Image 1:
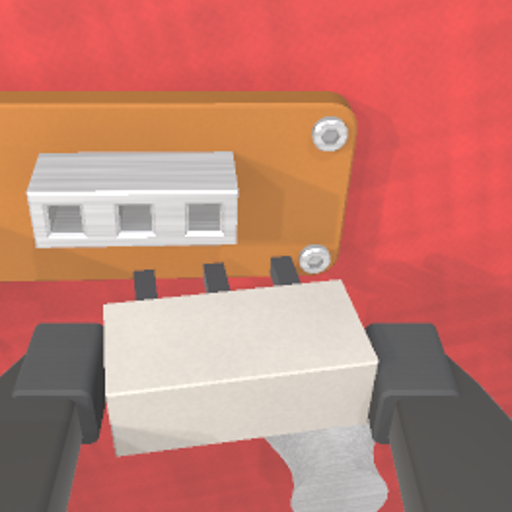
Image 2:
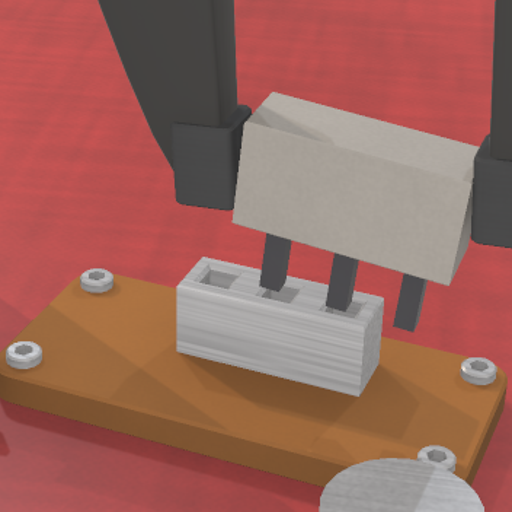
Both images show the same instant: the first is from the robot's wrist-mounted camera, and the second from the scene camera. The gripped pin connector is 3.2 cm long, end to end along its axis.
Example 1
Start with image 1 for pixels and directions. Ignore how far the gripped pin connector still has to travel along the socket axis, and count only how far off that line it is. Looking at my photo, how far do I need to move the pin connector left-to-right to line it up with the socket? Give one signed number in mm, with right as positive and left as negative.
-14 mm

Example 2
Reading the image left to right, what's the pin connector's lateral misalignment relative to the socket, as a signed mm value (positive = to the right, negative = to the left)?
+14 mm

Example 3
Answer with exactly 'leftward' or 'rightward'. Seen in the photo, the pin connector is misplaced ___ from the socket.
rightward

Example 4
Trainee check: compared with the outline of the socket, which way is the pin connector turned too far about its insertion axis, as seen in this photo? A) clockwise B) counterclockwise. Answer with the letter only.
B

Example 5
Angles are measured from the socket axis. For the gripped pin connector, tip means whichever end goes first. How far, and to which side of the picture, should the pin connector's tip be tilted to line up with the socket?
5° to the right

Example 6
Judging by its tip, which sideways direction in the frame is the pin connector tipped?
Left

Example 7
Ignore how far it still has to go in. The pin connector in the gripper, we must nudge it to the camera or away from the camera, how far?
To the camera, 7 mm.

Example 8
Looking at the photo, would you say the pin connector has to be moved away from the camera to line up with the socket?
No

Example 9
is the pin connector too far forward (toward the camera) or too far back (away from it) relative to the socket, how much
too far back, 7 mm
